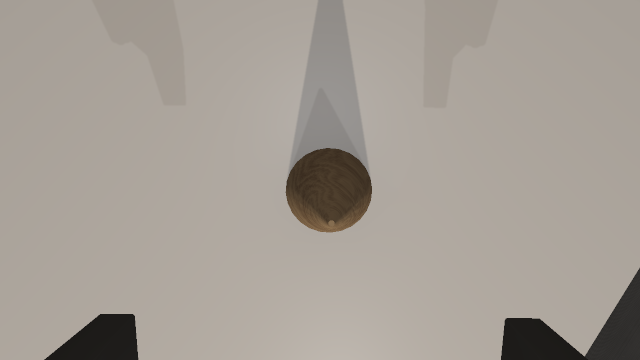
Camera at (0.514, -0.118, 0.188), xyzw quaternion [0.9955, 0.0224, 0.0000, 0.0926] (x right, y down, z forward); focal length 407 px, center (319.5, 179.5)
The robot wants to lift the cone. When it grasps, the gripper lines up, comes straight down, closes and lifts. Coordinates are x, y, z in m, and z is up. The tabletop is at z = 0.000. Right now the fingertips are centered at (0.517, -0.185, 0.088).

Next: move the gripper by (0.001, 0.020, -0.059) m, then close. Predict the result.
It's held firmly, and lifts cleanly.

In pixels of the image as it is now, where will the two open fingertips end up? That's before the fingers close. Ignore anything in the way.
(202, 220) and (446, 222)

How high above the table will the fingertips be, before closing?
0.030 m
